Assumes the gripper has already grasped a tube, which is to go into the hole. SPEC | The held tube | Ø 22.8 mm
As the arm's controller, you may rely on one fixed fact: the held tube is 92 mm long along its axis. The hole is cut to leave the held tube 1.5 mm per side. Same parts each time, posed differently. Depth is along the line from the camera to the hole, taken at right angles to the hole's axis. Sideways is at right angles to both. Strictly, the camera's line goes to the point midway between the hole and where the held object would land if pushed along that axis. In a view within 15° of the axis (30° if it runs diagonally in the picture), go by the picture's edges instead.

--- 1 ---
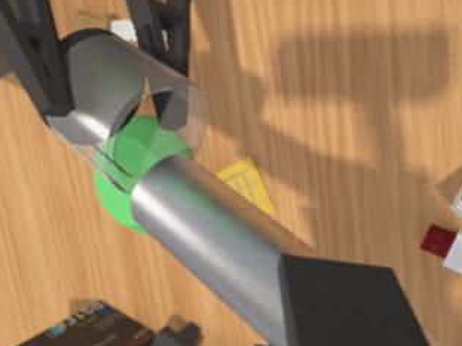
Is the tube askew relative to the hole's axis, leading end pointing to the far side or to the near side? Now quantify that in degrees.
0.0°
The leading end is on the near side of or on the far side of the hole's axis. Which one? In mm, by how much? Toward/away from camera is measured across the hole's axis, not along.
7.3 mm to the far side
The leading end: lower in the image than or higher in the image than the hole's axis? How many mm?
9.9 mm lower
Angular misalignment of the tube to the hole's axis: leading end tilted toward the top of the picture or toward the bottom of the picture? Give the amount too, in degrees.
0.0°

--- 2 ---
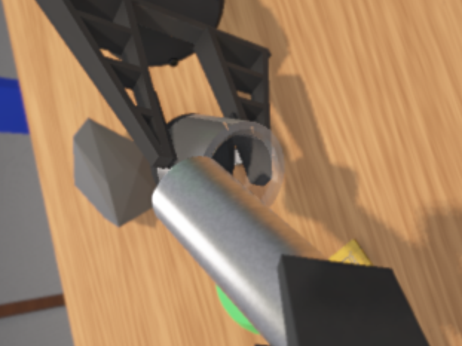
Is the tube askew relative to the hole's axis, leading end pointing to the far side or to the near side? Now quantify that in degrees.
11.3° to the near side
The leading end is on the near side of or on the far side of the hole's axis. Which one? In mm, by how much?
23.9 mm to the near side
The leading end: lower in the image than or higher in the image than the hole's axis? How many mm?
10.4 mm lower
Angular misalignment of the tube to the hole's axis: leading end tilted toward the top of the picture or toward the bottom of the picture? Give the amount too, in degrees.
17.1° up

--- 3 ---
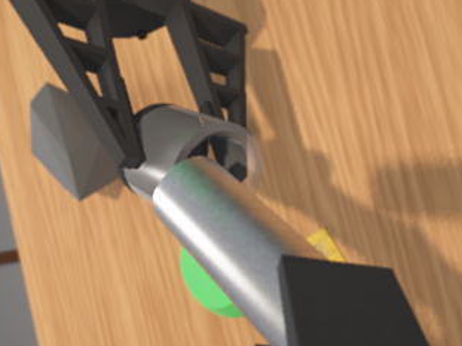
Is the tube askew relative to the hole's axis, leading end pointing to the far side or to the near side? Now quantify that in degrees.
6.9° to the near side
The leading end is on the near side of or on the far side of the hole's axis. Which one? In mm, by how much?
10.3 mm to the near side
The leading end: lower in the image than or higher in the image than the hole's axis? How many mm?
7.2 mm lower
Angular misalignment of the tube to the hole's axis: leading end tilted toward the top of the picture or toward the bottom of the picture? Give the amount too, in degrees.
12.4° up

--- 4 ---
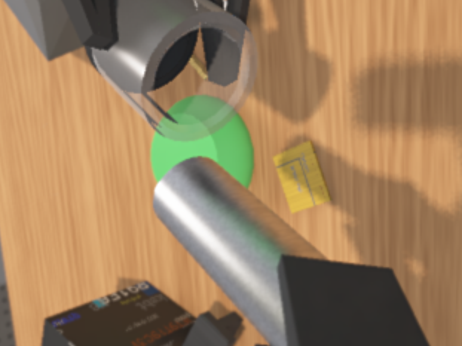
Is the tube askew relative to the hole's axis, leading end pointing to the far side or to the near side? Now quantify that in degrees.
1.8° to the far side
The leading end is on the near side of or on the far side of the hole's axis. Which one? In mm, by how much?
20.7 mm to the far side
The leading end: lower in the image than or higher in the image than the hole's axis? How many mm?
23.5 mm lower
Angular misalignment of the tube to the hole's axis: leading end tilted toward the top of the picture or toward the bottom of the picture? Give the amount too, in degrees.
2.1° down

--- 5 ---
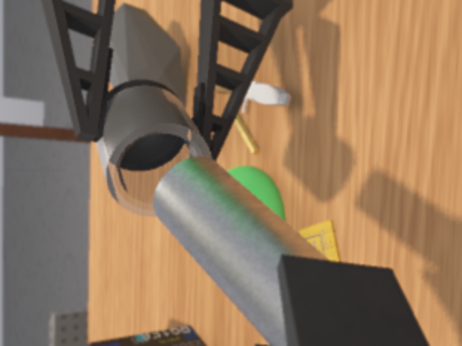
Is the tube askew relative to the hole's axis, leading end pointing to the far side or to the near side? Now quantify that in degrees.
7.9° to the near side
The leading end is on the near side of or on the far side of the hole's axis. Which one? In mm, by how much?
3.3 mm to the near side
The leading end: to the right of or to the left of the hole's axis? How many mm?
5.2 mm right
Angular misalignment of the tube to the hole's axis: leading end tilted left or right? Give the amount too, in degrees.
14.3° left

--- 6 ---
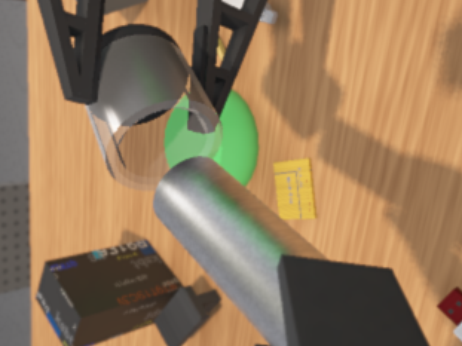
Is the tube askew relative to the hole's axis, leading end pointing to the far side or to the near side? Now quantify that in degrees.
8.6° to the far side
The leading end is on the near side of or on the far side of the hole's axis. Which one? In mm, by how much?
8.6 mm to the far side
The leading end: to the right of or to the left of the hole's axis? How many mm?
0.8 mm right
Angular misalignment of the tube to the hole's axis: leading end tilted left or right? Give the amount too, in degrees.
14.9° left

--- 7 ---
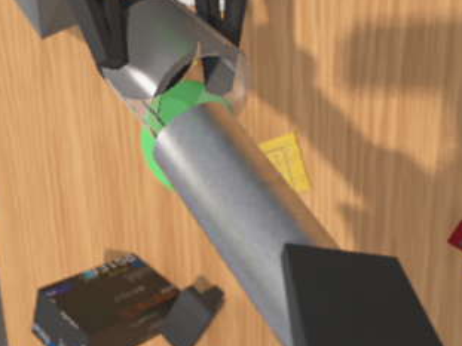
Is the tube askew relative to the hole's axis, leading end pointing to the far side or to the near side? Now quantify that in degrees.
8.4° to the near side
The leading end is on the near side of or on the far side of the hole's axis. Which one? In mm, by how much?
8.7 mm to the near side
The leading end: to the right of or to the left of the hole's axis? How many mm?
8.5 mm left
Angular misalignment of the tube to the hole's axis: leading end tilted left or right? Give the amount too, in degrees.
6.0° right
